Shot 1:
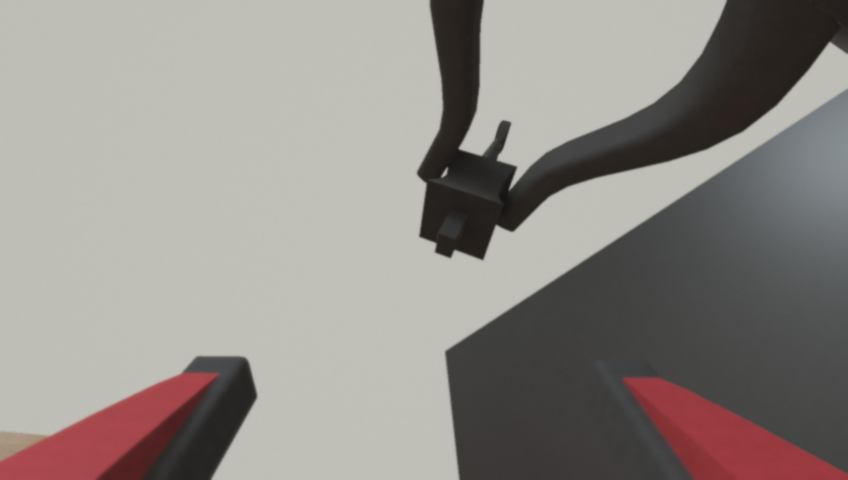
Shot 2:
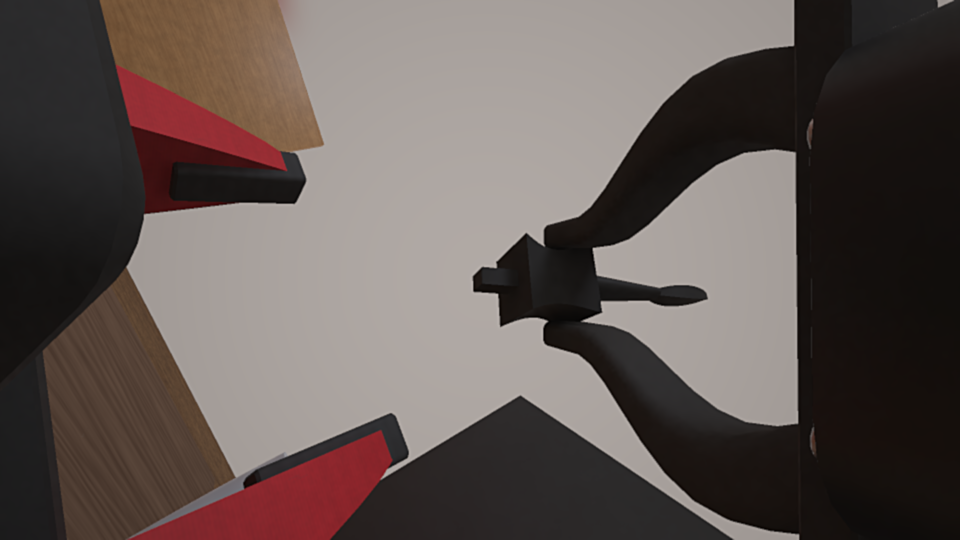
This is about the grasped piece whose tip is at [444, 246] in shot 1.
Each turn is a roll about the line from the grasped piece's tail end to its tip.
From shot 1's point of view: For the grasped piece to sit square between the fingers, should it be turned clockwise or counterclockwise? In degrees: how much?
clockwise, 18 degrees
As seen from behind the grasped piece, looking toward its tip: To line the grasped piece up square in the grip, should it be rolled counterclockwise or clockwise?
counterclockwise
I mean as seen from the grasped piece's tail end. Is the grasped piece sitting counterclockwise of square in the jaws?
no
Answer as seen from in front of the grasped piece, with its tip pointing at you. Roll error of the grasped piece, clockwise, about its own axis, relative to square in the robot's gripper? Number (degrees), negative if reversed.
-18
